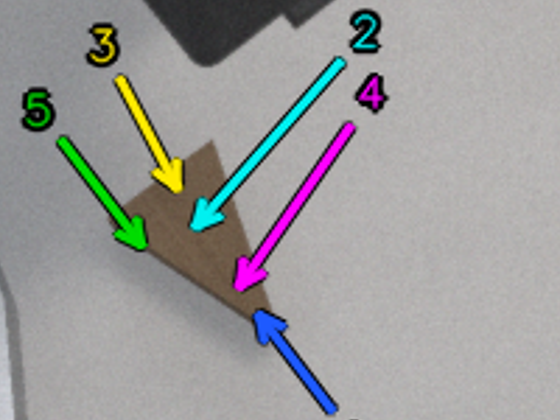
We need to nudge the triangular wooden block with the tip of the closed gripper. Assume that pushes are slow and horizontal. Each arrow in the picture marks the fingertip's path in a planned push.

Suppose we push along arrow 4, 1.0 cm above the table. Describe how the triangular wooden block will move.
It slides, and turns clockwise by about 25° (seen from above).
